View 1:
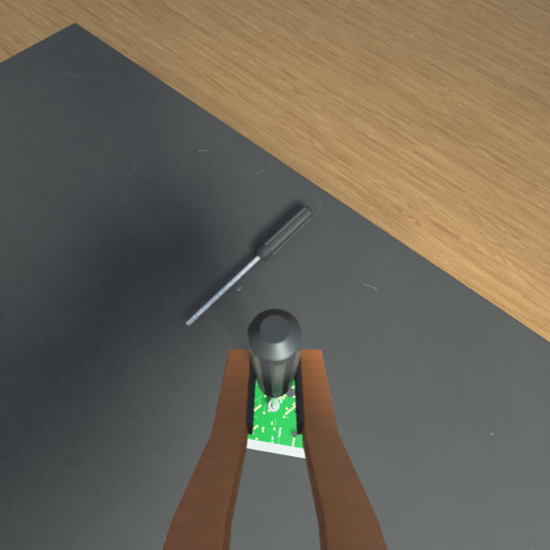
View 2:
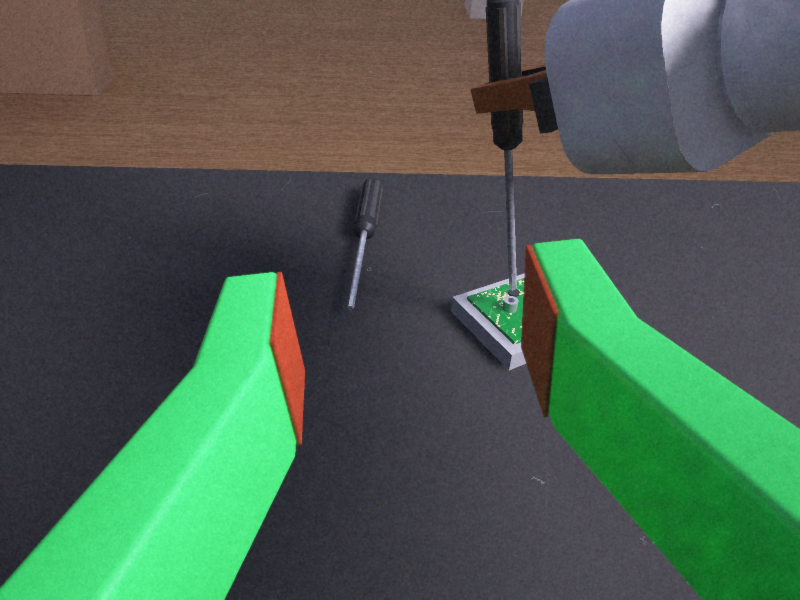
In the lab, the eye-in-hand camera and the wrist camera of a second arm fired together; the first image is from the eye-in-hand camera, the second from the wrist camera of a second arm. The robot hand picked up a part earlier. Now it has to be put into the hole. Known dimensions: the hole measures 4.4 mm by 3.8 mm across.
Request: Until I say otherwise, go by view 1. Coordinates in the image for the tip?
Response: [274, 405]
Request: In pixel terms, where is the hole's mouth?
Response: [273, 405]
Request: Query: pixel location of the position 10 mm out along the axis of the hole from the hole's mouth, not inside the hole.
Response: [275, 406]
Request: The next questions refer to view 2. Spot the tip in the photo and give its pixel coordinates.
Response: [513, 288]
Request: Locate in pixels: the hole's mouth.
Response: [511, 300]
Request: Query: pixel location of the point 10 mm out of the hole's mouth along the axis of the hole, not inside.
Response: [514, 284]
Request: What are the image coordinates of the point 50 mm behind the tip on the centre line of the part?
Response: [509, 199]
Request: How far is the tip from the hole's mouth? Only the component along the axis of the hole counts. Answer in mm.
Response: 7.3 mm
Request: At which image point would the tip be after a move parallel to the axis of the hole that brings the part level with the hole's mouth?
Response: [511, 299]
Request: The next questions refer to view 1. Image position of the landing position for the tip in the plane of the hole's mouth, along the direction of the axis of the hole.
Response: [273, 405]
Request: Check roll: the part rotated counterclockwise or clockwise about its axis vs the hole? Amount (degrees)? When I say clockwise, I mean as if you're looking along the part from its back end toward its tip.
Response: Can't tell exactly from this view: somewhere between 24 degrees clockwise and 16 degrees counterclockwise. A closer look or another angle would help.
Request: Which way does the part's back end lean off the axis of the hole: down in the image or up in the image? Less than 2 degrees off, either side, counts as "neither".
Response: up
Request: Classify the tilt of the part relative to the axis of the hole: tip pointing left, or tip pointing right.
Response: right
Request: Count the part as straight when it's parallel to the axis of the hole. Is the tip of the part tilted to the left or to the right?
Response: The tip is tilted to the right.
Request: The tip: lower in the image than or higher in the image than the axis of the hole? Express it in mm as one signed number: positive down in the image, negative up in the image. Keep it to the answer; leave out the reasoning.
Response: -0.2
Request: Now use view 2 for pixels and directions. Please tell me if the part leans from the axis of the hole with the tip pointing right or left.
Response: right
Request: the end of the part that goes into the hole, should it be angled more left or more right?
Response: left
